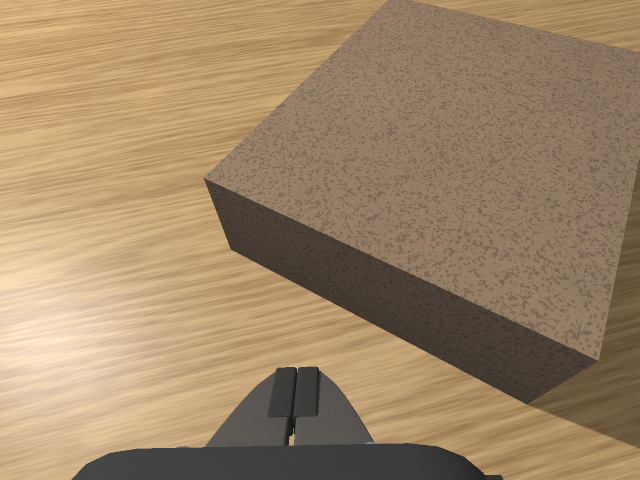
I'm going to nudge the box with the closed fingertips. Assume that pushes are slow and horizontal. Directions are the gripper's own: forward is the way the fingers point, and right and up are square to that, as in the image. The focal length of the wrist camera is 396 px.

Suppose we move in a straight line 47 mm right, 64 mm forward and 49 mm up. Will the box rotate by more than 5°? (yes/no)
no

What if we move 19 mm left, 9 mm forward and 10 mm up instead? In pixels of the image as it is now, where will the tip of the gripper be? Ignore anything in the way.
(238, 334)

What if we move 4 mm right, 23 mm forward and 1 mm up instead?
(313, 333)

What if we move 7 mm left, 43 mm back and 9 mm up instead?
(247, 471)

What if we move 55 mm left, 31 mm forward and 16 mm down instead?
(165, 365)

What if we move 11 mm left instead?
(261, 376)

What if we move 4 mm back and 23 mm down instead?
(300, 446)
